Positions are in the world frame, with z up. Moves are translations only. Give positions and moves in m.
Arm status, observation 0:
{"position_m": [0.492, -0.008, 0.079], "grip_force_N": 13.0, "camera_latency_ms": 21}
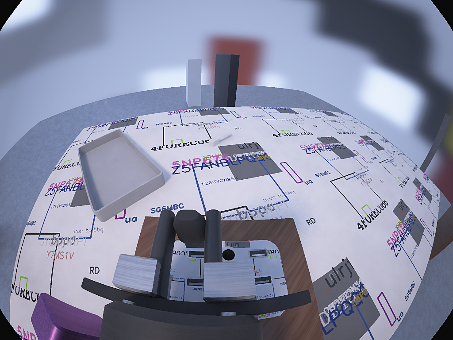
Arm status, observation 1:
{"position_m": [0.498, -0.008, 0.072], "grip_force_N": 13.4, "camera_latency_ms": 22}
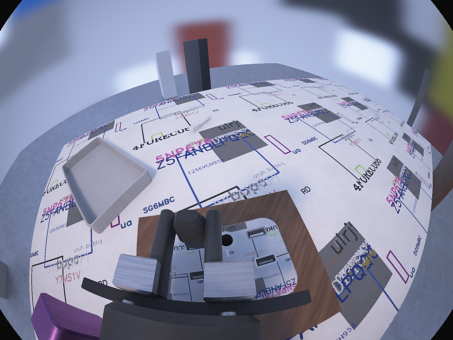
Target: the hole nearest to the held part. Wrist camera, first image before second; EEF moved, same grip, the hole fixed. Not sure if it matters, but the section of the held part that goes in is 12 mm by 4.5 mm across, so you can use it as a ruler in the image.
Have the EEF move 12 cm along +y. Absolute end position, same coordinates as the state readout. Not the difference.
[0.498, 0.112, 0.072]

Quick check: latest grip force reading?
13.4 N
